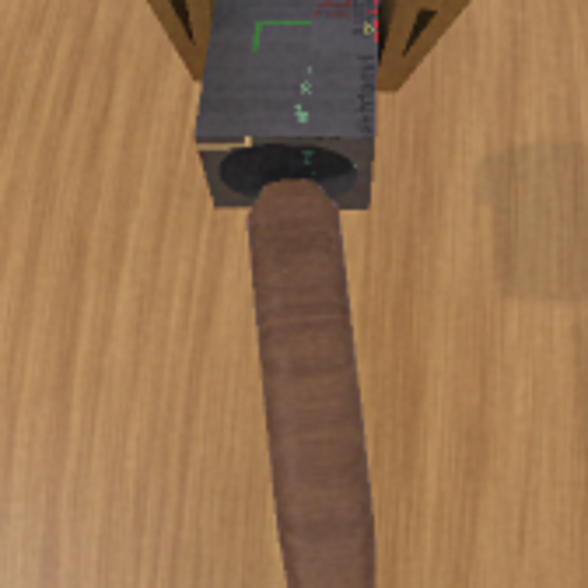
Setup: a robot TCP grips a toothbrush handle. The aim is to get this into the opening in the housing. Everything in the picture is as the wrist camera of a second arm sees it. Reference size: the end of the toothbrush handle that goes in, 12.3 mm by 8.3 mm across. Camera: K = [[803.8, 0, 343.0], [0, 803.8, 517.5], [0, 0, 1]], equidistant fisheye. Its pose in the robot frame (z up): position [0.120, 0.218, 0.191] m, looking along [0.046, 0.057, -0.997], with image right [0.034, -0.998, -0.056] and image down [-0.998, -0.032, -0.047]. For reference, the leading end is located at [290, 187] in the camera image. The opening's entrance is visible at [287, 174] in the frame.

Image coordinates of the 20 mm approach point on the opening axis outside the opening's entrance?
[278, 301]
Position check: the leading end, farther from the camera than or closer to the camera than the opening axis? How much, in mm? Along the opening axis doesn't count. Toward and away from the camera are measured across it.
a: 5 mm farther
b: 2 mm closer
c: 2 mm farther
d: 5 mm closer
d
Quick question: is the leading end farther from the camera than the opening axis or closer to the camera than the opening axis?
closer
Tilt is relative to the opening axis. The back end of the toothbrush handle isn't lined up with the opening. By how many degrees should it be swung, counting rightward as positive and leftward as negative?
-9°
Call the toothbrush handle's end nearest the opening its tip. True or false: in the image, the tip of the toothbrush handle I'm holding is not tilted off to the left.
False
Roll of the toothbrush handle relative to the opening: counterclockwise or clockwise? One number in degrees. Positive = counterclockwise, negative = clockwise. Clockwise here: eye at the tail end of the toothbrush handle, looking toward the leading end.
-3
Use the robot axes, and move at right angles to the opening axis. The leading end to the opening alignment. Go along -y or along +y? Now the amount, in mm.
+y, 1 mm
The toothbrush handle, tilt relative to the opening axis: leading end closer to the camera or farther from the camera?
closer
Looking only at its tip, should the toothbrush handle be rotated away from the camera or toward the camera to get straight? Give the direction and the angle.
Away from the camera, 7°
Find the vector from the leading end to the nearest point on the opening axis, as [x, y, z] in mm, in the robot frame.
[-0.4, 1.2, -4.6]
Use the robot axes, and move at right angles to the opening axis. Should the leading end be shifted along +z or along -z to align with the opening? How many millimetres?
-z, 5 mm
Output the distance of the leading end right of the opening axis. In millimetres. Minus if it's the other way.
0
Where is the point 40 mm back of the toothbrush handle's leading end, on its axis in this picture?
[321, 483]
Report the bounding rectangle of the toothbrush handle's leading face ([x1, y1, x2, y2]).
[262, 179, 317, 195]
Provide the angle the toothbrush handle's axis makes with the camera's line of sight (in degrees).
66 degrees
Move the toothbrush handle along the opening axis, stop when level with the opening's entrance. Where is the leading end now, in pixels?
[292, 157]
